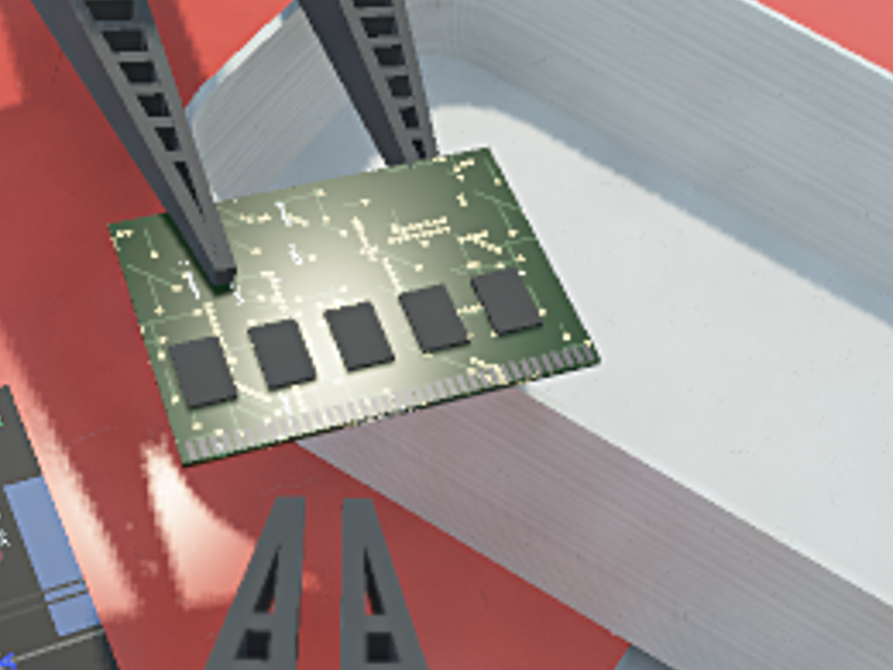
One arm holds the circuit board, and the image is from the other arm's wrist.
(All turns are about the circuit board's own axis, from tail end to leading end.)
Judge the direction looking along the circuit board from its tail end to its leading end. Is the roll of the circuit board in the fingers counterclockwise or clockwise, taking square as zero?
clockwise
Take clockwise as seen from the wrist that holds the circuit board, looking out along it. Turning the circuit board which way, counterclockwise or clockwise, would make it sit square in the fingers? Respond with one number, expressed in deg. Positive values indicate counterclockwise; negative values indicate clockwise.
7.3
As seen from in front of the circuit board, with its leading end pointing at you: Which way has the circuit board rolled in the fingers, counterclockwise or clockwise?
counterclockwise
